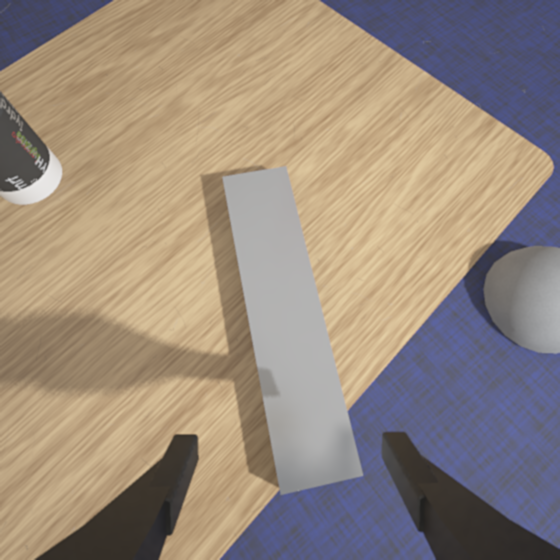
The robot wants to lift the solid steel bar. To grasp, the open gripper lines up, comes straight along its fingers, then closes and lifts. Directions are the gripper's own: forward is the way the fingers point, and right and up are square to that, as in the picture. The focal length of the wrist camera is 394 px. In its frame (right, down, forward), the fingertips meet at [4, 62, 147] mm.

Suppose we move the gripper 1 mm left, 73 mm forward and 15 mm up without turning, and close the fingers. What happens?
It swings in the fingers, since they grip too far from its center of mass.
